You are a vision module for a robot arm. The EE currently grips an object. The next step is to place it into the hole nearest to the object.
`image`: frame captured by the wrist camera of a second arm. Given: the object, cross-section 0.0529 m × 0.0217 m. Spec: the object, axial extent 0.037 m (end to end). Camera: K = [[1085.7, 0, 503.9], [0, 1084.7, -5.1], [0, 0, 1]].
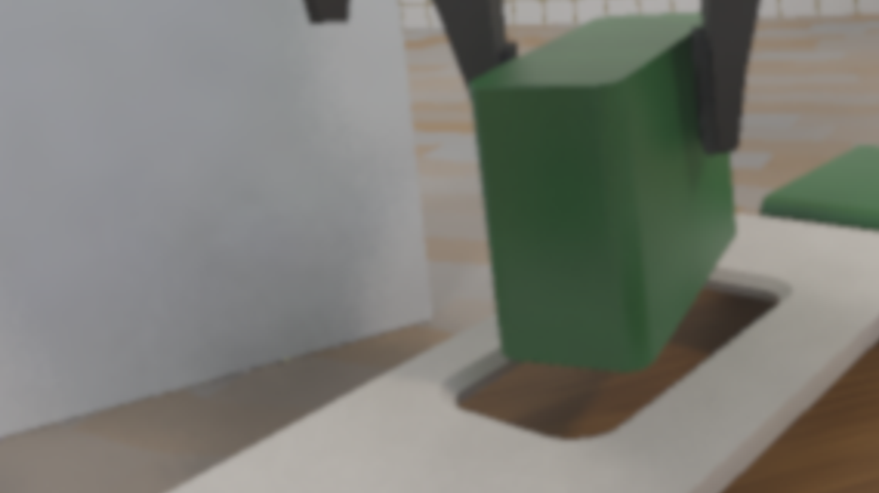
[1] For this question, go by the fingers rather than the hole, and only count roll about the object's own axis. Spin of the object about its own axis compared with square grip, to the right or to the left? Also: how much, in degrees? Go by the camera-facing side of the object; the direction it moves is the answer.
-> left, 20°

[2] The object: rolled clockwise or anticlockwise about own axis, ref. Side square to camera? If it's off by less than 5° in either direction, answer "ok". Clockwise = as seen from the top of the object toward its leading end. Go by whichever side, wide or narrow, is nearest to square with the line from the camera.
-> clockwise

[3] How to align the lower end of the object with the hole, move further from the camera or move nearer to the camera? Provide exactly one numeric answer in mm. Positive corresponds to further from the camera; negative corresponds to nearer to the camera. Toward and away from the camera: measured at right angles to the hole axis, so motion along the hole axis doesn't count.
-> -4

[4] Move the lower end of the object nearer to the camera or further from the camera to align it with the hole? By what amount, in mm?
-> nearer, 4 mm

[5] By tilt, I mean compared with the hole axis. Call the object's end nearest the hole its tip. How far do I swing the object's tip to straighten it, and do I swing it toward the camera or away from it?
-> 2°, toward the camera

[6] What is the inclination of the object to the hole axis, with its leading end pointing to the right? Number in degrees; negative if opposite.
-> +1

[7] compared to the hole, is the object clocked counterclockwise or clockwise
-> counterclockwise

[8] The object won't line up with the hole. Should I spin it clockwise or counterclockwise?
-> Spin it 15° clockwise.

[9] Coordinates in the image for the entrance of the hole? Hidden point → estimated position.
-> (628, 334)

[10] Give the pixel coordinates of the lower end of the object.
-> (631, 286)

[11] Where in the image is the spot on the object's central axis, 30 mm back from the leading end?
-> (611, 93)

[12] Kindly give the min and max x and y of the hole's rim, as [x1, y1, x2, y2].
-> [437, 261, 791, 440]

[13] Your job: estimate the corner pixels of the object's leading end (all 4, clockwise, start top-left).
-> (620, 222), (742, 228), (646, 375), (491, 359)

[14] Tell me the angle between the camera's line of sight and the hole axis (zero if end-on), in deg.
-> 67°

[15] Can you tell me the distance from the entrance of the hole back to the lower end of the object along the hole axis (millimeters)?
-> 6 mm

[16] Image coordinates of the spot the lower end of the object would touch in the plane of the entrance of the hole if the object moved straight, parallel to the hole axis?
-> (634, 323)

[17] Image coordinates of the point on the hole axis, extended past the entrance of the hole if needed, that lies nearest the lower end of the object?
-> (625, 296)
